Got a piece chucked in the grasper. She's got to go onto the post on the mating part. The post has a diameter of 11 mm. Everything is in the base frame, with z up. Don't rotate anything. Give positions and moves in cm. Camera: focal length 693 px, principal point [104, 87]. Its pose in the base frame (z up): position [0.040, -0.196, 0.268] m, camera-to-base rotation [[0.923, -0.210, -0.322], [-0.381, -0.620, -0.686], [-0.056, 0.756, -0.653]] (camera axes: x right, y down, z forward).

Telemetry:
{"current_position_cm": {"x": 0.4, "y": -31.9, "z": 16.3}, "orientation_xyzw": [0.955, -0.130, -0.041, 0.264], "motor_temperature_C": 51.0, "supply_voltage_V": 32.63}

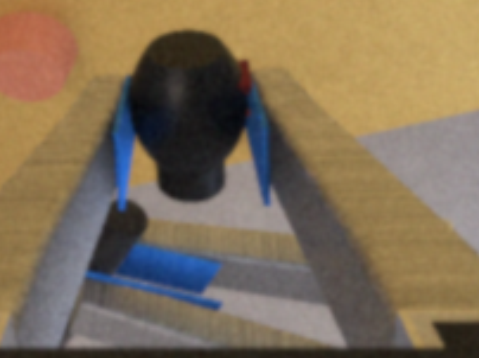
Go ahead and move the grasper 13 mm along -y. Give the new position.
{"x": 0.4, "y": -33.2, "z": 16.3}
